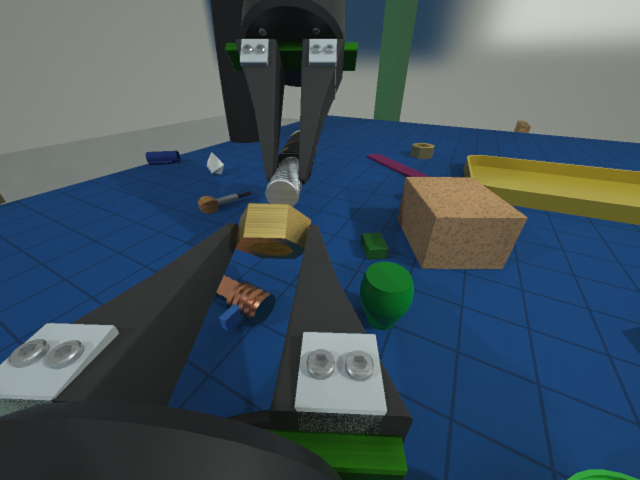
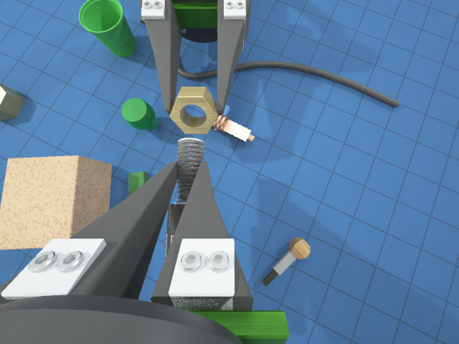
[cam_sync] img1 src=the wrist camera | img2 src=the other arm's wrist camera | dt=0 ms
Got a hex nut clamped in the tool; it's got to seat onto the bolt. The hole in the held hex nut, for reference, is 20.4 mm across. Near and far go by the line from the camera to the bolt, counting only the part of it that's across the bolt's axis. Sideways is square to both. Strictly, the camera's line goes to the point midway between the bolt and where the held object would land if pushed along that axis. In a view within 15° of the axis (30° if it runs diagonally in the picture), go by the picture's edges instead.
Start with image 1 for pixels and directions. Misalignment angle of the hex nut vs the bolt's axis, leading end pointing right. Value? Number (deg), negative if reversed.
-13

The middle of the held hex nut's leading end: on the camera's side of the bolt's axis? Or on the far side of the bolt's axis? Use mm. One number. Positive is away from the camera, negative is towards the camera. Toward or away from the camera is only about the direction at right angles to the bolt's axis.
+3.0

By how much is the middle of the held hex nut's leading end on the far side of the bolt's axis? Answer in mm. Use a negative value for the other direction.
+3.0

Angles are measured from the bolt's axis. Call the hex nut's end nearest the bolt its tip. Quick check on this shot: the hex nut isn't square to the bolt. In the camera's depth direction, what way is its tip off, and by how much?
Toward the camera, 33°
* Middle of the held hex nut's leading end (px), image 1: (275, 218)
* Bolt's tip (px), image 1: (281, 195)
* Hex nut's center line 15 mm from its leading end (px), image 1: (272, 245)
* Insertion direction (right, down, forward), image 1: [0.04, -0.54, 0.84]
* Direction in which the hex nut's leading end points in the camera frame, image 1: [0.04, -0.92, 0.38]
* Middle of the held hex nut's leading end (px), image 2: (193, 117)
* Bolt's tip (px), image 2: (191, 141)
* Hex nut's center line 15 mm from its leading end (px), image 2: (196, 107)
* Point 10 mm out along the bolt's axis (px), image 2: (192, 128)
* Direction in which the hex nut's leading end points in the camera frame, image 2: [0.00, 0.71, -0.70]
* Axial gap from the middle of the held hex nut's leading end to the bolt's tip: 20.8 mm
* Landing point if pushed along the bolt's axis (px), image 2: (192, 143)
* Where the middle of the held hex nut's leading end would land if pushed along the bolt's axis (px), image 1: (282, 200)

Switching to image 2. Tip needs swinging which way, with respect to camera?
Away from the camera.

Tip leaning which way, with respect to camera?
Toward the camera.
